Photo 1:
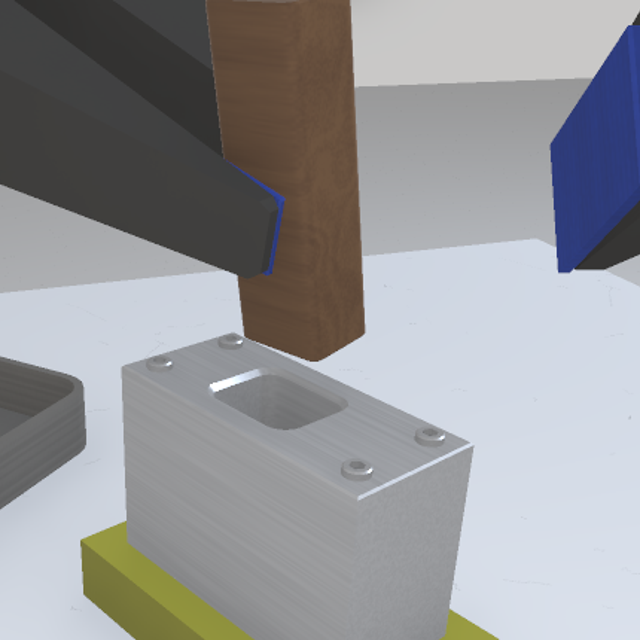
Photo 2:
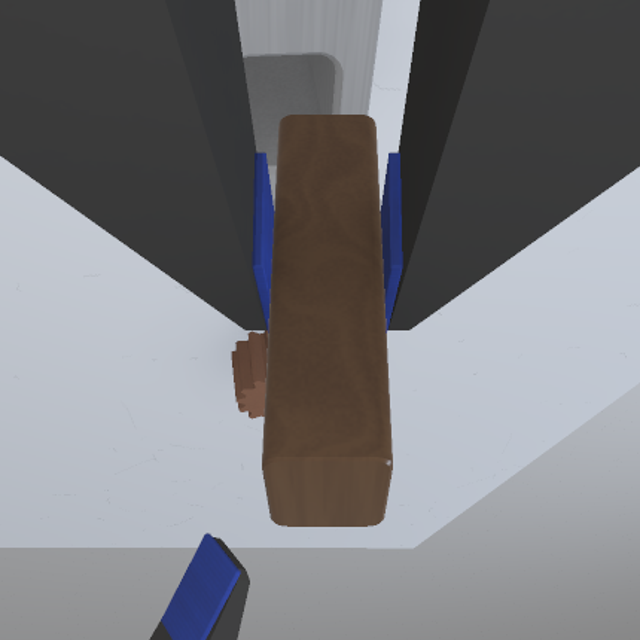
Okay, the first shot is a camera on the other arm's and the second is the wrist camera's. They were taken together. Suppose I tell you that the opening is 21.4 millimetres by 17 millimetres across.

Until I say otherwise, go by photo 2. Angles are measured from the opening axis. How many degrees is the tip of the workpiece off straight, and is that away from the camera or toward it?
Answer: 3°, away from the camera

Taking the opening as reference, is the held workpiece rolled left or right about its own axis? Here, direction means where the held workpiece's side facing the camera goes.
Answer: left

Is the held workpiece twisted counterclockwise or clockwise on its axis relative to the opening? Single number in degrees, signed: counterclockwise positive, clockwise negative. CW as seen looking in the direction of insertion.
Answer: 3

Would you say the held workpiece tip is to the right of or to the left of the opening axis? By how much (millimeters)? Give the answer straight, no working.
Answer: right, 5.7 mm

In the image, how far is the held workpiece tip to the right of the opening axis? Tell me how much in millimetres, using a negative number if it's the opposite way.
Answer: 5.7

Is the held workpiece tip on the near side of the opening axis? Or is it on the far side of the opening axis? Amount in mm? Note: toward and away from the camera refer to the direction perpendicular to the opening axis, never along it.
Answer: far side, 1.5 mm

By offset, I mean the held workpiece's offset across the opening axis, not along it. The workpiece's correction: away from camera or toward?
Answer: Toward the camera.

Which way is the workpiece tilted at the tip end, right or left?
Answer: Right

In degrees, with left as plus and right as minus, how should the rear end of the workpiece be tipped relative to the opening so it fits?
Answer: -8°
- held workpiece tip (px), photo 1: x=304, y=334
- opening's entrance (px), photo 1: x=277, y=396
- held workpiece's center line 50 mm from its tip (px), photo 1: x=281, y=55
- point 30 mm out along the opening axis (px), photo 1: x=284, y=241
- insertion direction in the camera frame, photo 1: [-0.02, 0.89, 0.46]
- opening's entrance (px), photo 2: x=283, y=119
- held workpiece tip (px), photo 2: x=327, y=165
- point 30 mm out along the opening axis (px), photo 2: x=306, y=255
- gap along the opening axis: 11.2 mm
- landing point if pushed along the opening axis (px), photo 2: x=317, y=119
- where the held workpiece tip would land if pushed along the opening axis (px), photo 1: x=300, y=389

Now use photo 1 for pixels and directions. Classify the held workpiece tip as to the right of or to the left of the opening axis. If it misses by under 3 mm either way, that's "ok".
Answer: right

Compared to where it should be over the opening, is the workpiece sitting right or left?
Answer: right

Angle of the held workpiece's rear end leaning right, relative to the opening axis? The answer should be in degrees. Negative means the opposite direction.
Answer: -7

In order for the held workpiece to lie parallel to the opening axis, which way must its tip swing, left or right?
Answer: left

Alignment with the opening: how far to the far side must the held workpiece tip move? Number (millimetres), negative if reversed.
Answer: -3.9

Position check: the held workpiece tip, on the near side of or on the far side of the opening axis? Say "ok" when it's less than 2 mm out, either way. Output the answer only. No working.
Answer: far side
